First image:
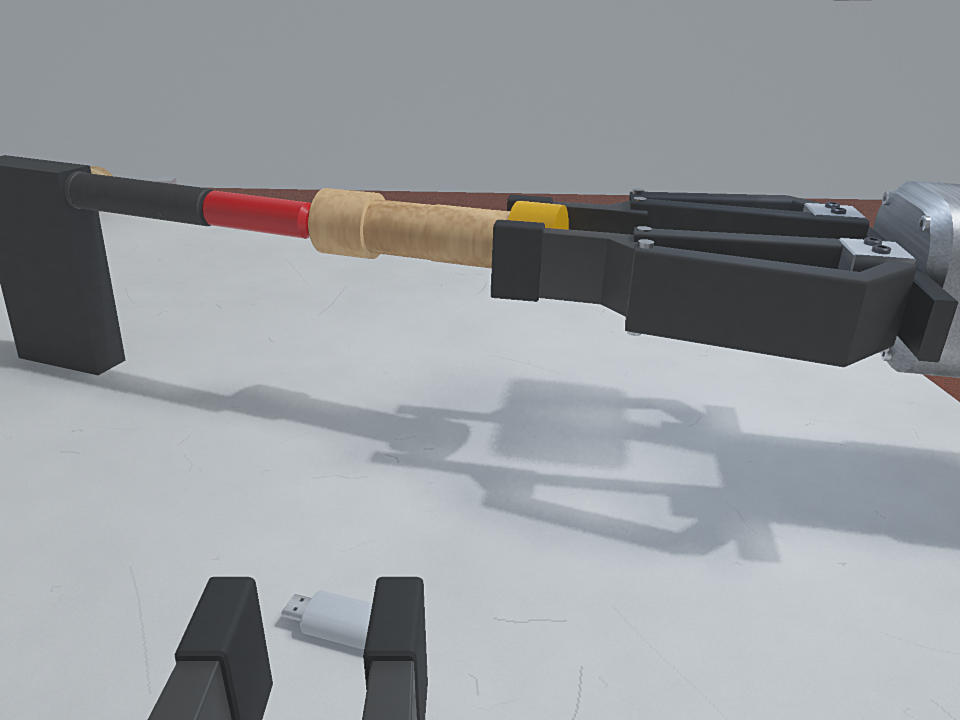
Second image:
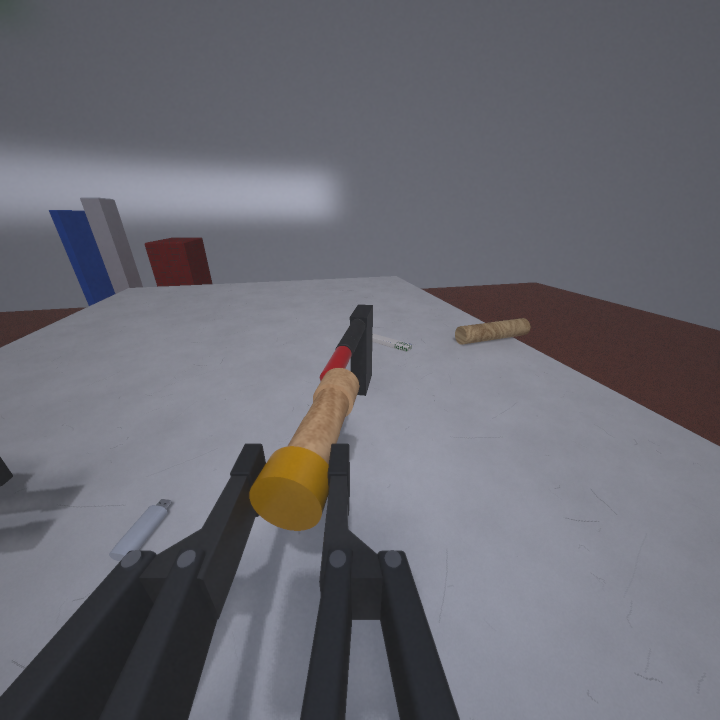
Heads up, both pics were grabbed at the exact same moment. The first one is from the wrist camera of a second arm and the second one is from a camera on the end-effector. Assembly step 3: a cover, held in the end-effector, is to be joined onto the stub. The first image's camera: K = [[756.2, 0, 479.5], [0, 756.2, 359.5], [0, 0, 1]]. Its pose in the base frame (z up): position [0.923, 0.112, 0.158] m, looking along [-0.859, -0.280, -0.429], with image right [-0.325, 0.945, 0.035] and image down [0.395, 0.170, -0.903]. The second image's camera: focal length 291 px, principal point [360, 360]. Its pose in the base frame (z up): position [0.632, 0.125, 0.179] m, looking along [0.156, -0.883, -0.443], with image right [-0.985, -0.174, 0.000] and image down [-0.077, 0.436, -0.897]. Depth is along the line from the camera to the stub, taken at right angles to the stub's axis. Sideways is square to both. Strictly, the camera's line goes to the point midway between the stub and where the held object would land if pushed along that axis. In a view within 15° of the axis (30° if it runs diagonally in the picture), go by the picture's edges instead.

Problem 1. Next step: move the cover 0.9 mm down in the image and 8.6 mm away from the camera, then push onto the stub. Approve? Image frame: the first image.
No. That move goes the wrong way. Move the cover 0.9 mm down in the image and 8.6 mm towards the camera. Then guide it straight on.

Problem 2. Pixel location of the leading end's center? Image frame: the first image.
[324, 220]

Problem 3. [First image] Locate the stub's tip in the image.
[311, 221]

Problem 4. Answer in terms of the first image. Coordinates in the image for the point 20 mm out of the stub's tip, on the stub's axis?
[360, 227]

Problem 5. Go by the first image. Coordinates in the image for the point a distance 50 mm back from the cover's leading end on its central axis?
[446, 234]

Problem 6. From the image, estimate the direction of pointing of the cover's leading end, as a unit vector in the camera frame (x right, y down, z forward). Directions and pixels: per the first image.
[-0.95, -0.15, 0.28]

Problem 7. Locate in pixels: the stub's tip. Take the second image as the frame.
[328, 380]

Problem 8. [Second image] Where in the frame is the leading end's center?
[341, 384]

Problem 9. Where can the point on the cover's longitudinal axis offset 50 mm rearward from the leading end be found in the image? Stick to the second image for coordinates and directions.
[318, 433]

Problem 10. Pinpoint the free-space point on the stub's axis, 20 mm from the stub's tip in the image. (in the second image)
[319, 397]

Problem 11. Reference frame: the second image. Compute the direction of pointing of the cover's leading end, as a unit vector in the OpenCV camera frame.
[0.17, -0.42, 0.89]

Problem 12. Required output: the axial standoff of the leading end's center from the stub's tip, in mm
0.4 mm

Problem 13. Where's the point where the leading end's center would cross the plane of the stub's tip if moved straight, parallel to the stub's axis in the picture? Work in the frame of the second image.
[341, 384]

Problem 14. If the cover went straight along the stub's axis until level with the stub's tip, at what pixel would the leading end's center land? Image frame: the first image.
[323, 220]
